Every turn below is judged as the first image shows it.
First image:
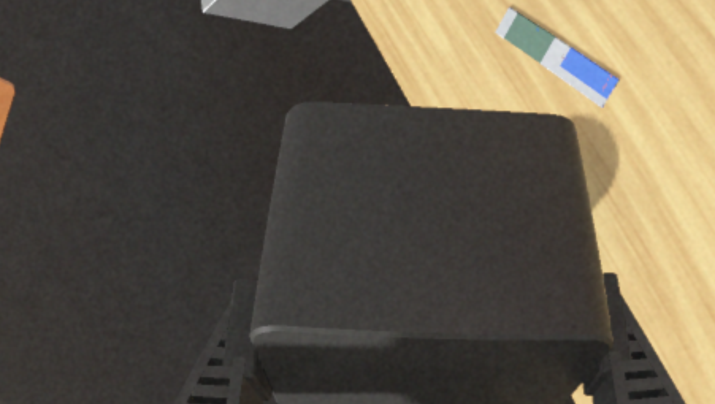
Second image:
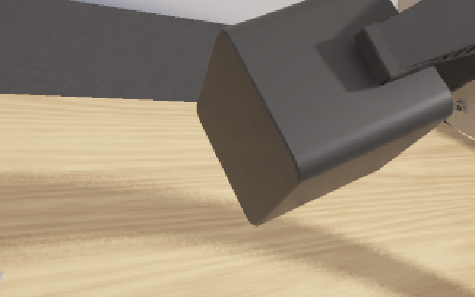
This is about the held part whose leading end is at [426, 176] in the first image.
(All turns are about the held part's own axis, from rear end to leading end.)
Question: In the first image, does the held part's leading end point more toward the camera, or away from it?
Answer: away

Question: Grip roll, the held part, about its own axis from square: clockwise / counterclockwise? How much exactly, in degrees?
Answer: clockwise, 5°
